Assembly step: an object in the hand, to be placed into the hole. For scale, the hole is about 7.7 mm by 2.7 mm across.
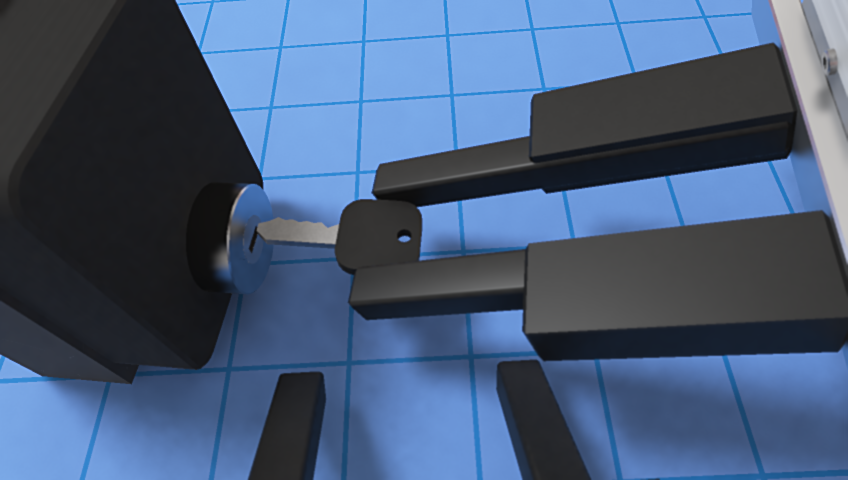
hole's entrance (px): [253, 239]
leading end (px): [258, 229]
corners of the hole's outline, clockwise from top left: [255, 225], [258, 230], [251, 253], [248, 248]
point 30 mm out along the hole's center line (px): [359, 245]
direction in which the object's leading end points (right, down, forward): [-1.00, -0.06, 0.03]
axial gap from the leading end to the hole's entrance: 2.0 mm
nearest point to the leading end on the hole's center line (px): [260, 239]
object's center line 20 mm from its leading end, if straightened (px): [329, 233]
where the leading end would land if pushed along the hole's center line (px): [251, 229]
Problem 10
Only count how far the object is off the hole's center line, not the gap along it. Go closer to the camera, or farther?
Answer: Farther.
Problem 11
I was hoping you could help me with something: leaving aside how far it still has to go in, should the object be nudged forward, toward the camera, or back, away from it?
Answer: back
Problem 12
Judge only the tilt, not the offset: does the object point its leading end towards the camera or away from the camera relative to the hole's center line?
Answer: towards
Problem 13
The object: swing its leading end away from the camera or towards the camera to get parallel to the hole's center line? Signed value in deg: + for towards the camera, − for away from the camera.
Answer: -4
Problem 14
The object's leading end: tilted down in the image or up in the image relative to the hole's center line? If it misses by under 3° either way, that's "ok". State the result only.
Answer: ok
